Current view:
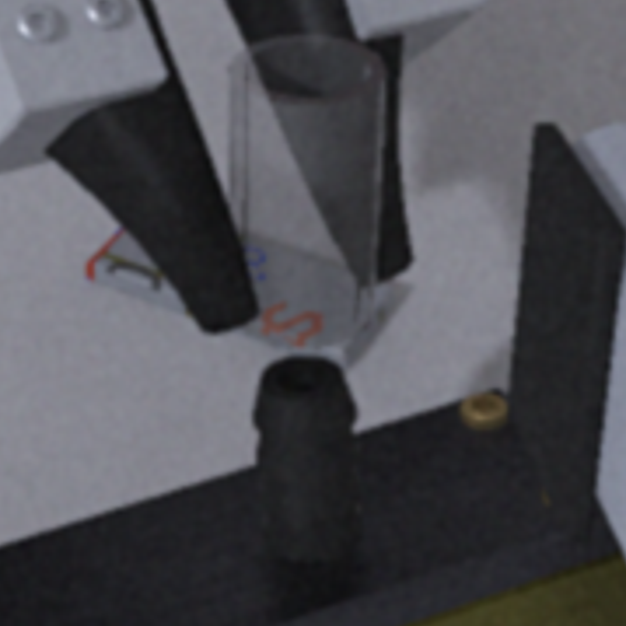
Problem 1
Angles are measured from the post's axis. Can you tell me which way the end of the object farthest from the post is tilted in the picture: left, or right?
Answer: Right
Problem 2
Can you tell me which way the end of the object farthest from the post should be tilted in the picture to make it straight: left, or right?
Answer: Left
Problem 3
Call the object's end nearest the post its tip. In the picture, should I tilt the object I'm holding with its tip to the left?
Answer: No
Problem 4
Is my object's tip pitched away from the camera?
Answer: Yes.
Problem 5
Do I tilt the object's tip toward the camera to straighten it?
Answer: Yes.
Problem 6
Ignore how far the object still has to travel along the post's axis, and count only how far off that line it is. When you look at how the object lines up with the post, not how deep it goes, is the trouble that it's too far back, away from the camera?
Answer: No
